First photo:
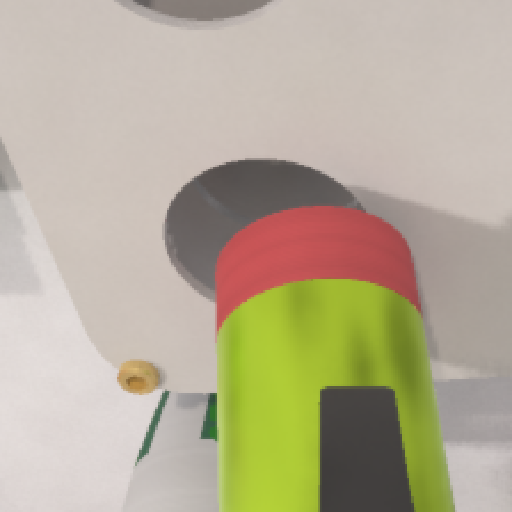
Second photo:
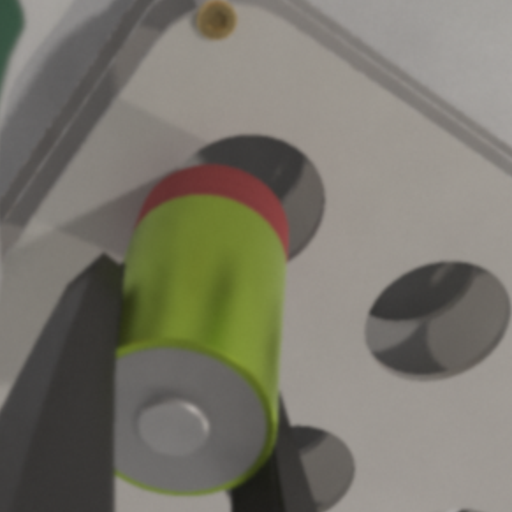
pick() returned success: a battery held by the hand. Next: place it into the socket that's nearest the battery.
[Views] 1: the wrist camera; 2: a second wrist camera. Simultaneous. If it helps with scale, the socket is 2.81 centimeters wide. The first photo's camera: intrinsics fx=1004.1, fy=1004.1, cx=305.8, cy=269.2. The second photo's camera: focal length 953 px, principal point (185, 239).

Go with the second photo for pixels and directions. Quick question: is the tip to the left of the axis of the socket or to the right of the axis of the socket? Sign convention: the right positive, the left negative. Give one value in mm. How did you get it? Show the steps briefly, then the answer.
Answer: Tip at (213, 231), socket at (245, 208)
Gap along the axis ≈ 2.4 mm
Pushed straight in, it lands at (211, 224)
Its miss has a component of 36.1 px to the left
Scale that way ≈ 5.76 px/mm
Offset = 36.1 / 5.76 = 6.3 mm
Answer: -6.3
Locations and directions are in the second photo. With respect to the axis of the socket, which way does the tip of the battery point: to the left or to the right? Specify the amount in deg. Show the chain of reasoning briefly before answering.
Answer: Tip at (213, 231)
50 mm back along its center line: (173, 423)
If it were straight, that would be at (251, 429)
The difference has a component of 74.6 px to the left
At about 7.86 px/mm, that's 74.6 / 7.86 = 9.5 mm
Its back end leans asin(9.5 / 50) = 11° that way, so its tip points to the right
Answer: right, 11 deg
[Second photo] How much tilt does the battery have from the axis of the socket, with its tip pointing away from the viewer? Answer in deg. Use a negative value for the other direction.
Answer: +3
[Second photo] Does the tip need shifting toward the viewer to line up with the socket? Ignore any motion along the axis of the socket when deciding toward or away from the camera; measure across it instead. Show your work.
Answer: The second photo: tip at (213, 231), socket at (245, 208)
The first photo: tip at (314, 269), socket at (268, 243)
Let g be the gap along the axis, d the offset away from the second photo's camera, and s the offset to the right in the second photo
s ≈ -6.3 mm
In the second photo it looks 2.5 mm out along the axis: 0.5 g + 0.87 d + 0.03 s = 2.5
In the first photo it looks 2.6 mm out along the axis: 0.67 g - 0.67 d - 0.33 s = 2.6
Solving: g = 2.5 mm, d = 1.7 mm
Answer: yes
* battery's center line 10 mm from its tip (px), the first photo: (319, 331)
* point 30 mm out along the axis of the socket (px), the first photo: (245, 422)
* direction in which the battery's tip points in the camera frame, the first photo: [-0.07, -0.79, 0.62]
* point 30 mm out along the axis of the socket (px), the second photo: (271, 307)
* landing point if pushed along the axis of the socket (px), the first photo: (315, 256)
